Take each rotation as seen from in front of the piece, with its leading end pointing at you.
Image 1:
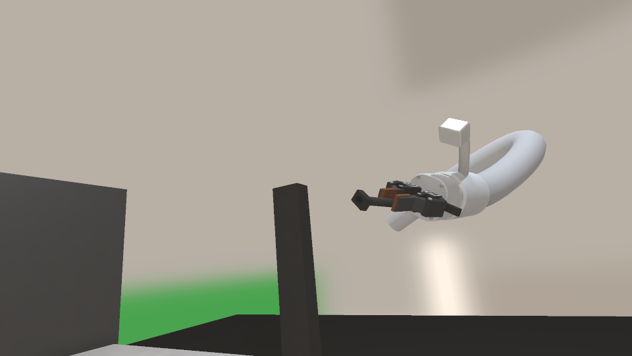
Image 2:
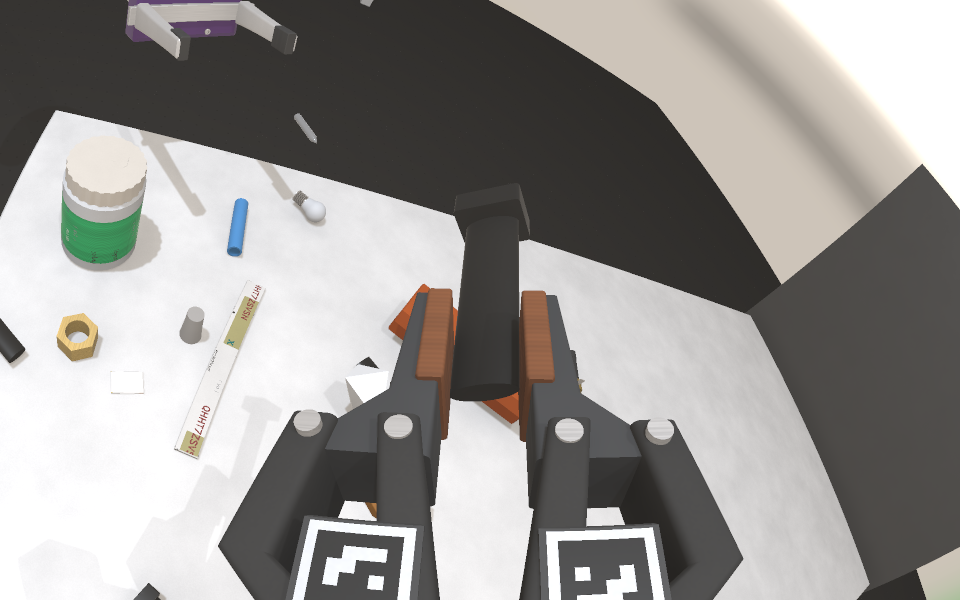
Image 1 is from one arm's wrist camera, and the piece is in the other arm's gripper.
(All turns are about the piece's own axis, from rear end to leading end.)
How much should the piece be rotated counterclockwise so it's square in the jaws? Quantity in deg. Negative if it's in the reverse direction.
16
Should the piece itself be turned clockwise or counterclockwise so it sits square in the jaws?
counterclockwise
